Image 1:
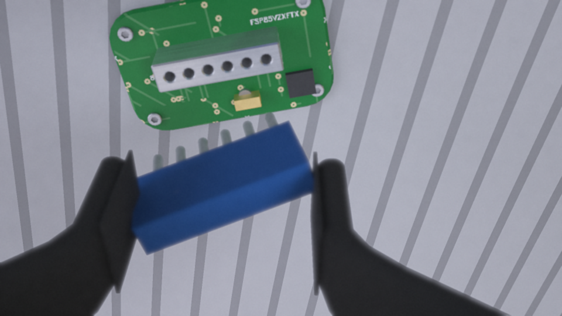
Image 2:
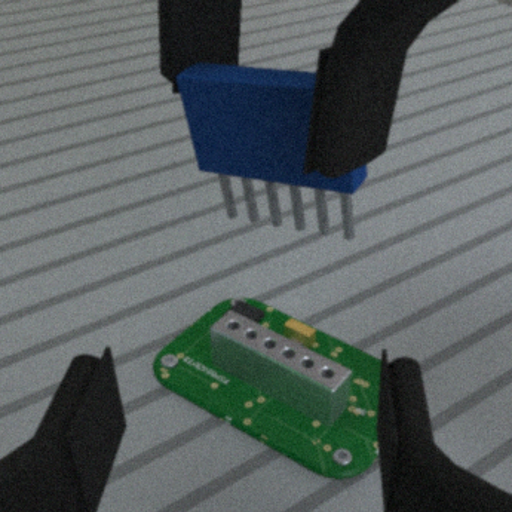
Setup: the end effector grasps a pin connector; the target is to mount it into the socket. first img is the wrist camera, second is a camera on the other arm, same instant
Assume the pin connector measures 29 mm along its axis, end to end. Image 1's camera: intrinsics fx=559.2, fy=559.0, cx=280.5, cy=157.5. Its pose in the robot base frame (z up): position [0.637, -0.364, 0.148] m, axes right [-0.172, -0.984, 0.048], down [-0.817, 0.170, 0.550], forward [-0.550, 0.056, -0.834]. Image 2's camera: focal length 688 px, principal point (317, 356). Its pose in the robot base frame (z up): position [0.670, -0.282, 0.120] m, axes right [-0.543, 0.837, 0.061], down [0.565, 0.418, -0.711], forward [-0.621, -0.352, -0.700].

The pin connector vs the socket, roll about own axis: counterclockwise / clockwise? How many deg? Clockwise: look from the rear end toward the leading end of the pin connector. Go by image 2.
7° counterclockwise
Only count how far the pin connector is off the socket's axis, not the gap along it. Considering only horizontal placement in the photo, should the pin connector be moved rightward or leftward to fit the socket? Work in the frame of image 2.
It should be moved leftward.
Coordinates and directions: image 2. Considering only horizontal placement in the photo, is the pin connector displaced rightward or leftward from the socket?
It's displaced rightward.
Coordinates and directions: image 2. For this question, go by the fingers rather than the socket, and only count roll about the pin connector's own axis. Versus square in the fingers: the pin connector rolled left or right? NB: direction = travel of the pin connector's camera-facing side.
Right
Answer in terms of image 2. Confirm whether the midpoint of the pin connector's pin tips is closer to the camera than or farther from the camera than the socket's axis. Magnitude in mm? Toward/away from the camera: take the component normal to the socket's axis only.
2 mm farther
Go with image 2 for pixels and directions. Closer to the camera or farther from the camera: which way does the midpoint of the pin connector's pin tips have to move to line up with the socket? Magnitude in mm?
2 mm closer
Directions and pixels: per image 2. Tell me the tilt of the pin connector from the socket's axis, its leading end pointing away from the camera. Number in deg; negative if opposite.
-1
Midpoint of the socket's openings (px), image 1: (217, 68)
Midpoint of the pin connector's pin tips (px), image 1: (213, 137)
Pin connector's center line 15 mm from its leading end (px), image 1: (219, 171)
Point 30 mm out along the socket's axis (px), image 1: (211, 127)
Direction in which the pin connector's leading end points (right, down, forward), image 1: [-0.18, -0.46, 0.87]
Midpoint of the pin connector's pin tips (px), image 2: (288, 226)
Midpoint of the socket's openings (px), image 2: (279, 347)
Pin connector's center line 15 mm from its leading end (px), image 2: (277, 153)
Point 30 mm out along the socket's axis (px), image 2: (282, 234)
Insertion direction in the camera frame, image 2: [-0.06, 0.71, 0.70]
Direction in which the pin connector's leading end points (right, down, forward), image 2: [0.11, 0.72, 0.69]
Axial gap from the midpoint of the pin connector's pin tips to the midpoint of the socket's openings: 31 mm
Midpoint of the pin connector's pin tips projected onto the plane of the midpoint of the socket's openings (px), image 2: (284, 342)
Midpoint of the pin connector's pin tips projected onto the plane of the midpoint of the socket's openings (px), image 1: (220, 76)
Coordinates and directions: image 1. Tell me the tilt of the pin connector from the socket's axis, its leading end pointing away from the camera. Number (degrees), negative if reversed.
+7
